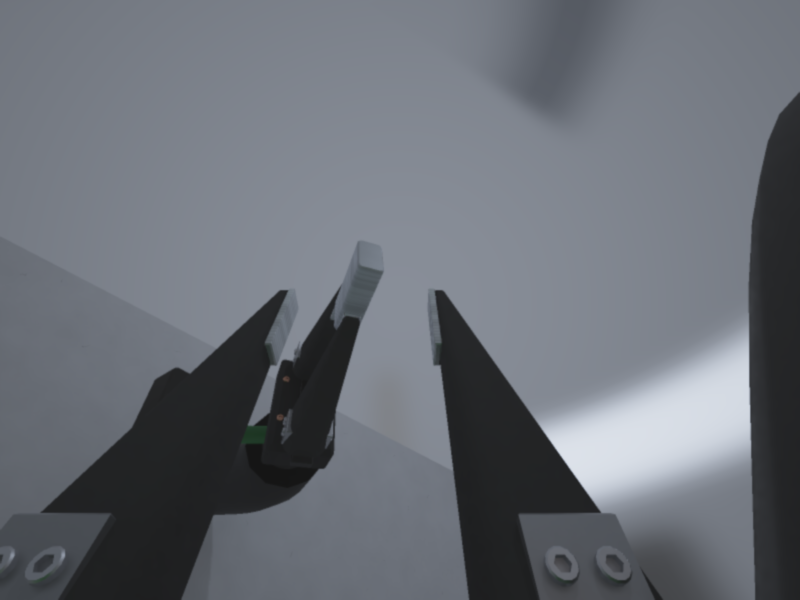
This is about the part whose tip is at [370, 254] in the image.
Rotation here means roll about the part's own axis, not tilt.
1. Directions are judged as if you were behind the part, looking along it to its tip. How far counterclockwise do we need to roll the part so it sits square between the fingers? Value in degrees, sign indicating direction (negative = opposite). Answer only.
0.0
